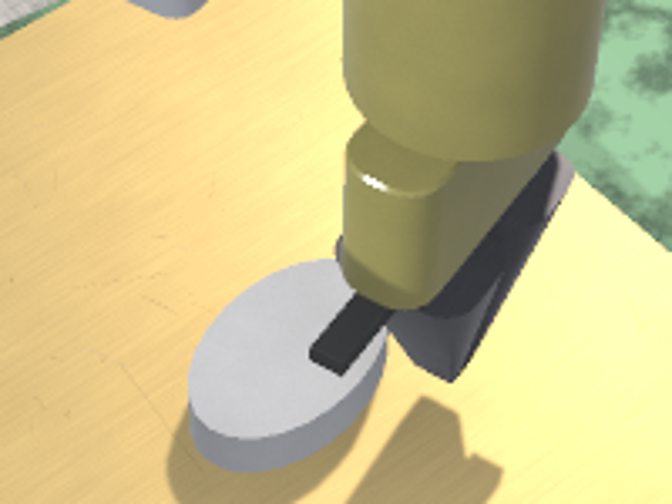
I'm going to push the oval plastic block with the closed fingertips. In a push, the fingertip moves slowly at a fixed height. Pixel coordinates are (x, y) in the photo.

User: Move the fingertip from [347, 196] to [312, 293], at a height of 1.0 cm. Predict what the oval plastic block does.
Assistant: It slides along with almost no turn.
